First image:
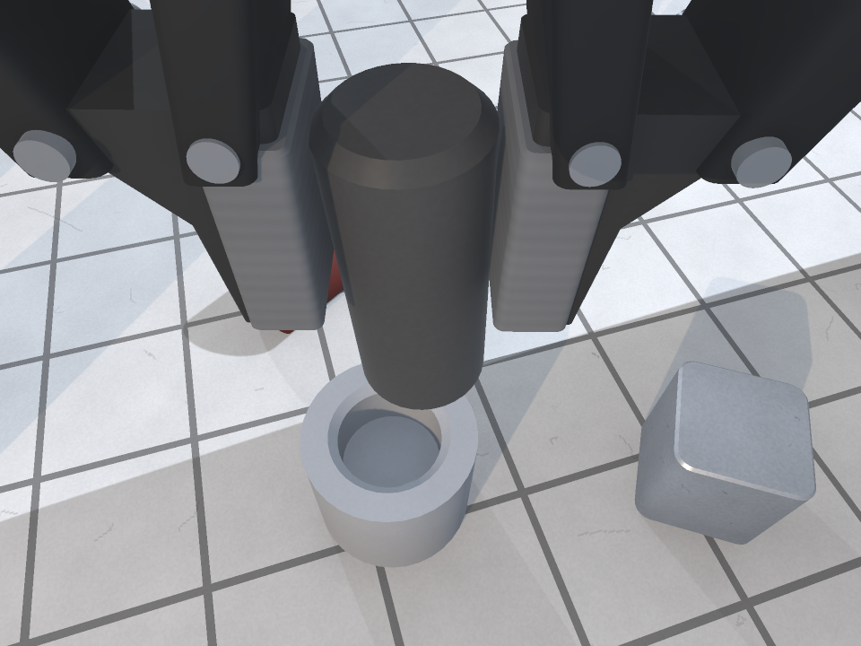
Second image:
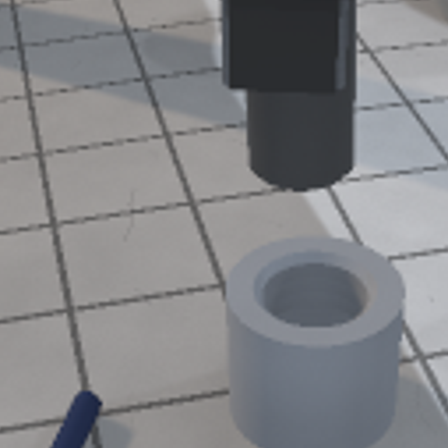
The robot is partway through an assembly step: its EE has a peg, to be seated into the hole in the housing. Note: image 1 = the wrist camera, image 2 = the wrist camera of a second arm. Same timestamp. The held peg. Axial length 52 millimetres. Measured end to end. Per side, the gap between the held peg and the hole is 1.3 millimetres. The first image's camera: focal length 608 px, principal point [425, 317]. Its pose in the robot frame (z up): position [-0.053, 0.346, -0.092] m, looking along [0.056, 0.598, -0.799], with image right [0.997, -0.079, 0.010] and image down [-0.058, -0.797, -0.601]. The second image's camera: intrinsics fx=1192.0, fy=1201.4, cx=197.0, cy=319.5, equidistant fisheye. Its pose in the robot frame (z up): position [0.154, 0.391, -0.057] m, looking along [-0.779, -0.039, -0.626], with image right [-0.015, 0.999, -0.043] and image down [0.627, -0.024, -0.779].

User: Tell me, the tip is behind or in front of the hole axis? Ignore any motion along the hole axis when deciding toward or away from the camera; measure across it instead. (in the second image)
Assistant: In front
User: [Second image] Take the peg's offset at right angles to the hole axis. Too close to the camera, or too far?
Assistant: Too close.
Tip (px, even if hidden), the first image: [423, 361]
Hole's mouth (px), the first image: [389, 433]
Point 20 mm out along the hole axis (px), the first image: [385, 388]
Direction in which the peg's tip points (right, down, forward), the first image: [0.04, 0.59, 0.81]
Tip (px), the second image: [301, 170]
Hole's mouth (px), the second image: [315, 287]
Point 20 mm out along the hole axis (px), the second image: [316, 211]
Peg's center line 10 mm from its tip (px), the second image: [300, 124]
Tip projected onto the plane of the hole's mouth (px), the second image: [300, 308]
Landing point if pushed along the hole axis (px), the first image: [422, 446]
